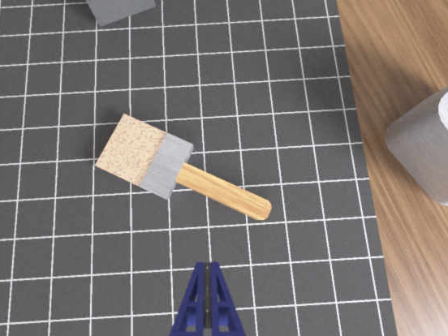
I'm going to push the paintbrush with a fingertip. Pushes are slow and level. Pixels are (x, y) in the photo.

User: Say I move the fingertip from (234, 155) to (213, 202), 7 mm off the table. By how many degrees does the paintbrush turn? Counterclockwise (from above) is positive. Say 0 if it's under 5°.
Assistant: -21
